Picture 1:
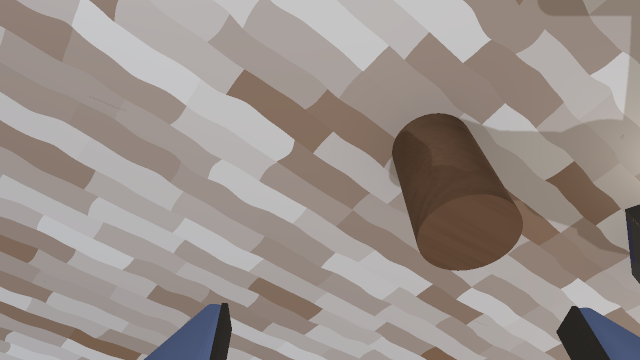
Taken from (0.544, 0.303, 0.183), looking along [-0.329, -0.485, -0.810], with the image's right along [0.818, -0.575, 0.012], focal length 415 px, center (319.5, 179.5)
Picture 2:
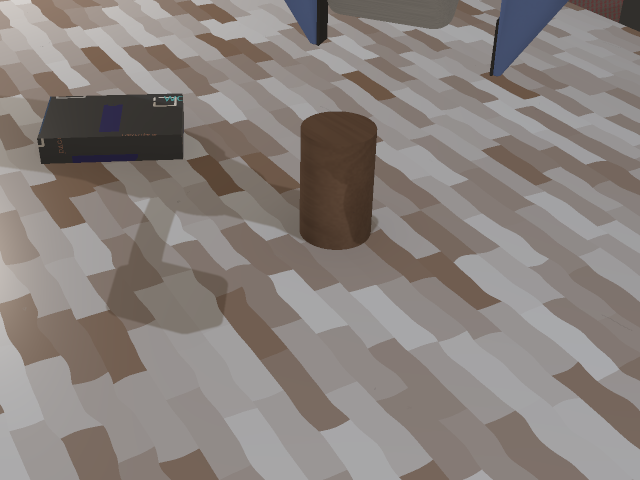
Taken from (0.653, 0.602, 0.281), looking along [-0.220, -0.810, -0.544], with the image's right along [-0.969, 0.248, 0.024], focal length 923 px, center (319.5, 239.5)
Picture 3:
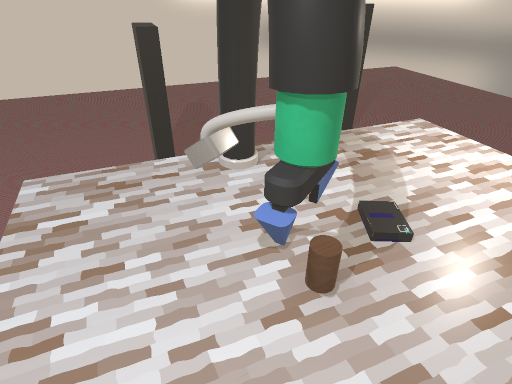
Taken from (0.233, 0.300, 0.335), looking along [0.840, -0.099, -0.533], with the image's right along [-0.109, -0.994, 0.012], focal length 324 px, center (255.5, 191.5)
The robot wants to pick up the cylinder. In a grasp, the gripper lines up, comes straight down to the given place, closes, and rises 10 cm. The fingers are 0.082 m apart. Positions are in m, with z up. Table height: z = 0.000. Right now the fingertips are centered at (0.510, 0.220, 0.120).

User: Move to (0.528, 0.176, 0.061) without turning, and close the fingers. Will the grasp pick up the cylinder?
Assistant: Yes.

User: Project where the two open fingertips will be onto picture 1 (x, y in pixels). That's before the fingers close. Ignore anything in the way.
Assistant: (363, 226) and (567, 229)

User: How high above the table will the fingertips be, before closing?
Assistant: 0.061 m
